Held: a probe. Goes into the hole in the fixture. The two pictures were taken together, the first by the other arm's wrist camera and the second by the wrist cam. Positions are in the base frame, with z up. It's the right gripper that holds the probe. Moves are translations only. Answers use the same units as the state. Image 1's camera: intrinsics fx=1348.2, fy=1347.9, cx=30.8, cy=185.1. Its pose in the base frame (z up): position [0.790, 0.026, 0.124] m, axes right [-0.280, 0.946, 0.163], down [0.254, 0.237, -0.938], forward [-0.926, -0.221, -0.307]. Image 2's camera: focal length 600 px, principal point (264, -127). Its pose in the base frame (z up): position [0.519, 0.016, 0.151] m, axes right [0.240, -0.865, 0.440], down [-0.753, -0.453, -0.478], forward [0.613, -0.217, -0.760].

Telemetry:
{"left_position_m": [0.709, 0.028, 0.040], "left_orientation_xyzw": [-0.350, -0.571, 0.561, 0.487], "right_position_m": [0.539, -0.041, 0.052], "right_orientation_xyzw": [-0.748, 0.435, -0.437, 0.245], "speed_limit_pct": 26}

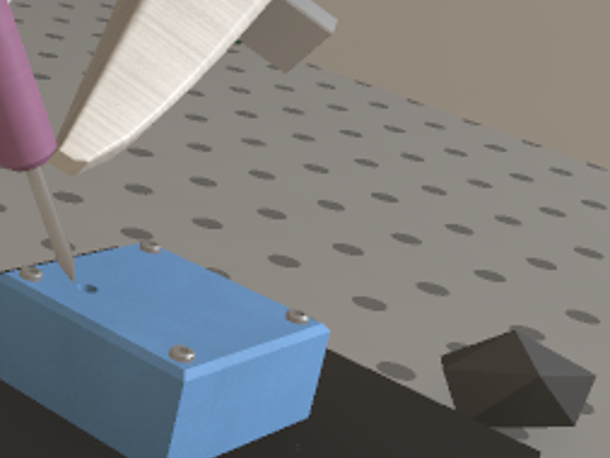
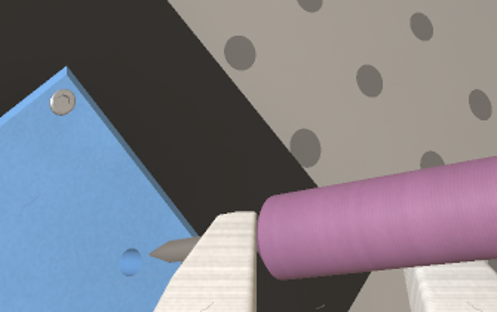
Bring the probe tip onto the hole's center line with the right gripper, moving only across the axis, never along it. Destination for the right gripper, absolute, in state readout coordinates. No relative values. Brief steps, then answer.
Now at [0.539, -0.041, 0.052]
Move by [-0.002, 0.003, 0.000]
x: 0.539 - 0.002 = 0.537
y: -0.041 + 0.003 = -0.038
z: 0.052 + 0.000 = 0.052
Answer: [0.537, -0.038, 0.052]
